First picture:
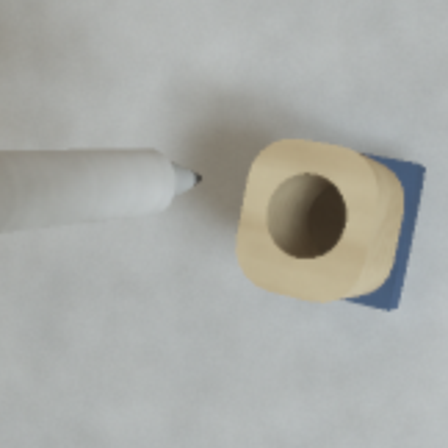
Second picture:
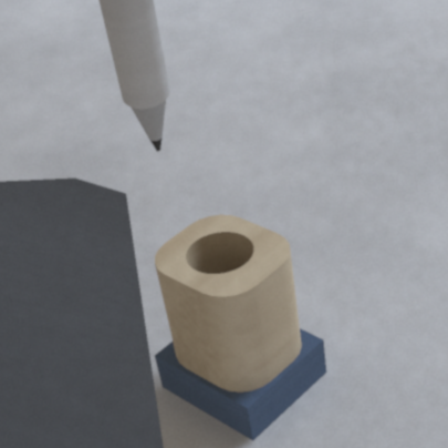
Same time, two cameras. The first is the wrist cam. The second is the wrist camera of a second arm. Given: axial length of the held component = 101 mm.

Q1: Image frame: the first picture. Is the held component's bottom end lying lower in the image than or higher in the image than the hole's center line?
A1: Higher
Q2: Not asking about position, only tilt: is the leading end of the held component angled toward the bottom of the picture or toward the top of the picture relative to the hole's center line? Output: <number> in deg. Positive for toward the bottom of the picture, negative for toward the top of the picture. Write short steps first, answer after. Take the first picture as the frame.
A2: Leading end at (199,178)
50 mm back along its center line: (5,191)
If it were straight, that would be at (45,147)
The difference has a component of 50.4 px toward the bottom of the picture
At about 7.65 px/mm, that's 50.4 / 7.65 = 6.6 mm
Its rear end leans asin(6.6 / 50) = 8° that way, so its leading end points toward the top of the picture
=> -8
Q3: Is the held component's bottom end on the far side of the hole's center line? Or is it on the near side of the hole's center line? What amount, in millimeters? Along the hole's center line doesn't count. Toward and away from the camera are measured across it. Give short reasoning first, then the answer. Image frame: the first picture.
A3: The first picture: leading end at (199,178), hole at (306,216)
The second picture: leading end at (158,149), hole at (219,252)
Let g be the gap along the axis, d the offset away from the first picture's camera, and s the offset downward in the first picture
s ≈ -3.6 mm
In the first picture it looks 19.8 mm out along the axis: 0.28 g + 0.96 d + 0.03 s = 19.8
In the second picture it looks 26.1 mm out along the axis: 0.8 g - 0.4 d - 0.44 s = 26.1
Solving: g = 35.8 mm, d = 10.3 mm
=> Far side, 10.3 mm
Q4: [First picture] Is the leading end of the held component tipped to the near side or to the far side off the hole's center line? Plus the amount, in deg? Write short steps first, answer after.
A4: If it were straight, the held component would be seen about 24° from end-on
It's seen about 31° from end-on
Its rear end leans 31 - 24 = 7° to the far side, so its leading end points to the near side
=> Near side, 7°
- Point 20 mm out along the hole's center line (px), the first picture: (276,211)
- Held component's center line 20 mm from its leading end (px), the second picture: (143,80)
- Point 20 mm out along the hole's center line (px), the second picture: (208,188)
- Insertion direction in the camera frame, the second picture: [0.14, 0.75, 0.65]
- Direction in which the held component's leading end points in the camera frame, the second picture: [0.12, 0.63, 0.77]
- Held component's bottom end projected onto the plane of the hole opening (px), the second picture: (183,268)
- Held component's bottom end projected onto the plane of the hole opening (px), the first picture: (264,191)
